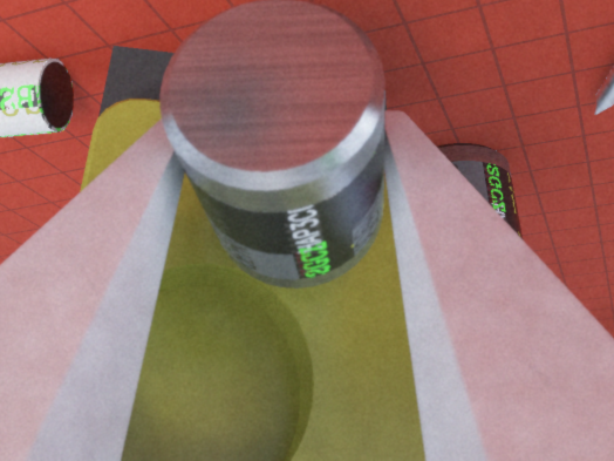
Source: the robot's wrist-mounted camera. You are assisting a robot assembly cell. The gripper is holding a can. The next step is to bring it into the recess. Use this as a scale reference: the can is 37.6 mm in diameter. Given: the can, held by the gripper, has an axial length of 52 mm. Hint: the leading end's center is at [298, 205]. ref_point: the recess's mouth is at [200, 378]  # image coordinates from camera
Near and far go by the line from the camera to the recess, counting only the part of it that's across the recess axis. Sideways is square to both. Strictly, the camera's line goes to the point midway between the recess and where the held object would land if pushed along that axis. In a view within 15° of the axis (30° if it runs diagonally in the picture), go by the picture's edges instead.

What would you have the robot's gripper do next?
Swing the can's tail end 14.7° right and 7.1° farther from the camera, pivoting on its leading end. Shift the can 4 mm left and 39 mm closer to the camera. Then slide it straight in.
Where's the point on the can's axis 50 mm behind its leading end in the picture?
[271, 84]
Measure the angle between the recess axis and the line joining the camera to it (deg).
12.4°
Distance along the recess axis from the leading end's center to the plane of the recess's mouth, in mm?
Hard to tell when looking along the axis: roughly 0 to 15 mm. A look from the side would settle it.
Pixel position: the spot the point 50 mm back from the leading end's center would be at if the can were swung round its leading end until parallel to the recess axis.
[355, 82]
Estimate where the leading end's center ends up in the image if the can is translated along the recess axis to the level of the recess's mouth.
[293, 216]
